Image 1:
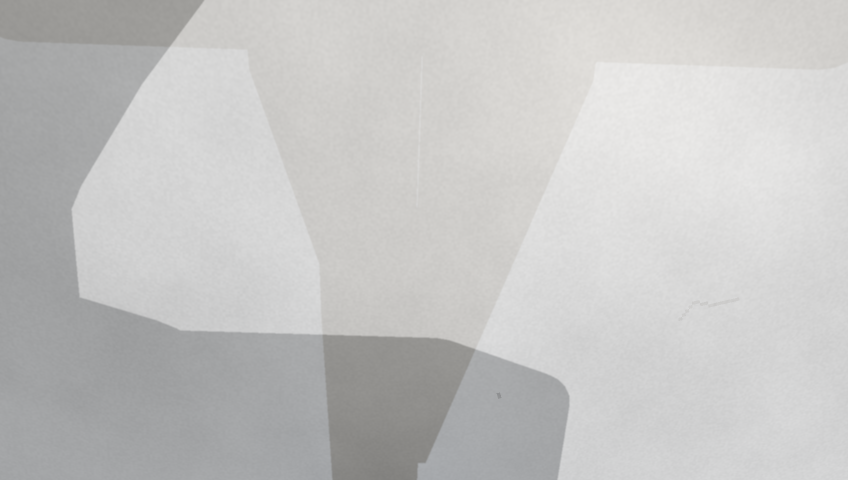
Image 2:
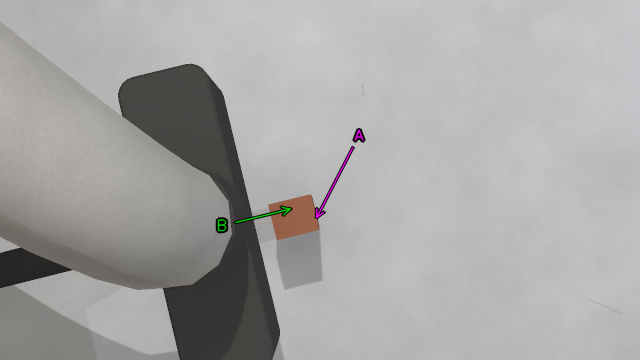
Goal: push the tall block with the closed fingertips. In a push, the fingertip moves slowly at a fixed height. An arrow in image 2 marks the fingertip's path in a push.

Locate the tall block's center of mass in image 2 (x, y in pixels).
[296, 216]
